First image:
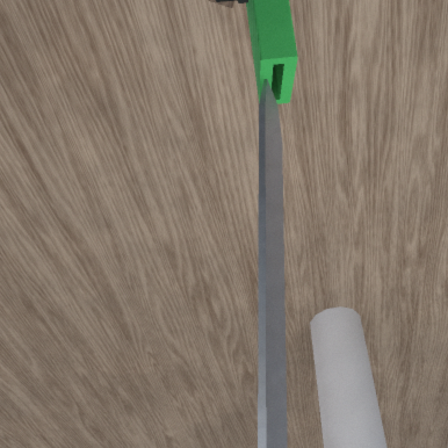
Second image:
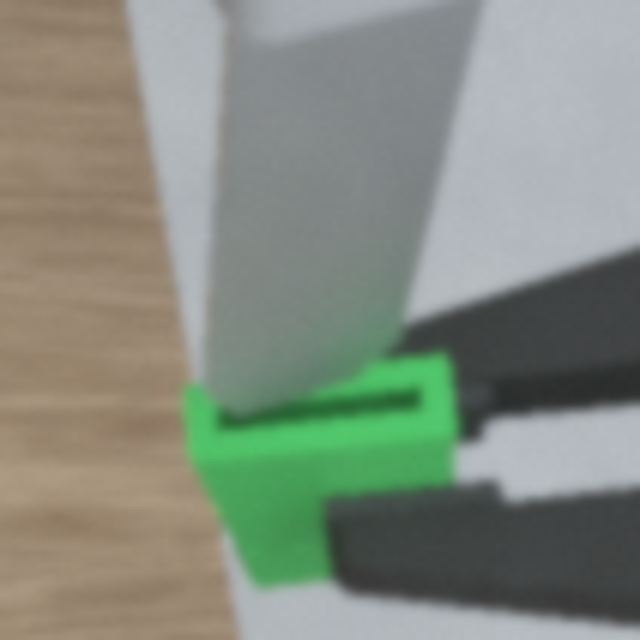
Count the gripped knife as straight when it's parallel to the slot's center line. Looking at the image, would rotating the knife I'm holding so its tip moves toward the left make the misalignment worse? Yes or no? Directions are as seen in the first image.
No
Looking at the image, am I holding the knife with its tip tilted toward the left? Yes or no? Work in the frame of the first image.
No
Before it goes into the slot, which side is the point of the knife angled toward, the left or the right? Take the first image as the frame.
It's angled toward the right.
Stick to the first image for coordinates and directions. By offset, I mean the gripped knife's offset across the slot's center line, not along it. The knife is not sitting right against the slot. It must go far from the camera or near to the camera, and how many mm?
Near to the camera, by 1.7 mm.
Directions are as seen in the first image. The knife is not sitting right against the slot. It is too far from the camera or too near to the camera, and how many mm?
Too far from the camera, by 1.7 mm.
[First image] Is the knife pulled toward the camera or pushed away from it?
pushed
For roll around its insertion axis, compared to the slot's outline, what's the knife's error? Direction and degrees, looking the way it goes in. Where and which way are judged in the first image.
Counterclockwise 13.5°
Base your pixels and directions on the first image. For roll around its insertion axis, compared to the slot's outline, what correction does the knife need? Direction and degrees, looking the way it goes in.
Clockwise 13.5°
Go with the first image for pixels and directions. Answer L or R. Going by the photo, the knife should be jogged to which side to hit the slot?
R
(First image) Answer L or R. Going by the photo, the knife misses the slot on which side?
L
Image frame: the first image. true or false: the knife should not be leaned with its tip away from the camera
true
